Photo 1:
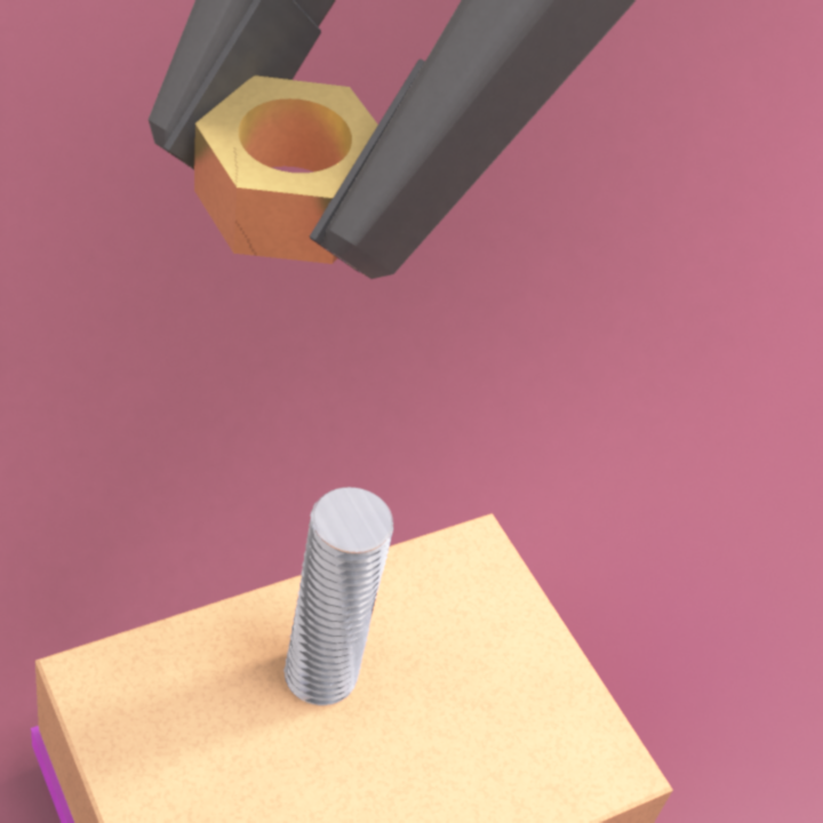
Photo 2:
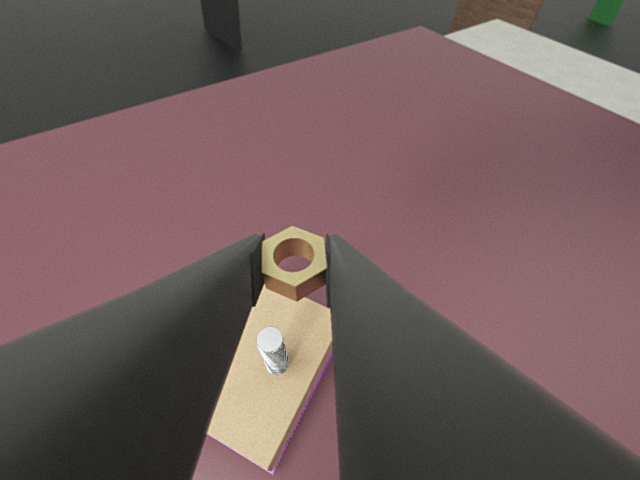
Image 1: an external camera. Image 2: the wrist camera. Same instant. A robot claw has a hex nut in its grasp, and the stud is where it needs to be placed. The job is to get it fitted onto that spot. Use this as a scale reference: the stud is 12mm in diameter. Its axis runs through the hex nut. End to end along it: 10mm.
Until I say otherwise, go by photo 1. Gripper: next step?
Swing the hex nut's rear end 2.8° farther from the camera, pivoting on its leading end. Move the hex nut 14.5 mm right and 2.8 mm closer to the camera. Then guide it straight on.
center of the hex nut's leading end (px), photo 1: [289, 202]
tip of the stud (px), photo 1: [353, 517]
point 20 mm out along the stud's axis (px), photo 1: [372, 424]
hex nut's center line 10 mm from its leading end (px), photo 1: [295, 136]
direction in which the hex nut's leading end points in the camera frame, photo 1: [-0.13, 0.64, 0.76]
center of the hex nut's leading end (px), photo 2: [295, 271]
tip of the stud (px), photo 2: [269, 338]
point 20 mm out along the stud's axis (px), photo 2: [263, 322]
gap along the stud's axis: 52.3 mm
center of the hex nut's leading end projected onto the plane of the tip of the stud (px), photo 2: [301, 327]
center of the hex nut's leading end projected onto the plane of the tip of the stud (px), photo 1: [254, 486]
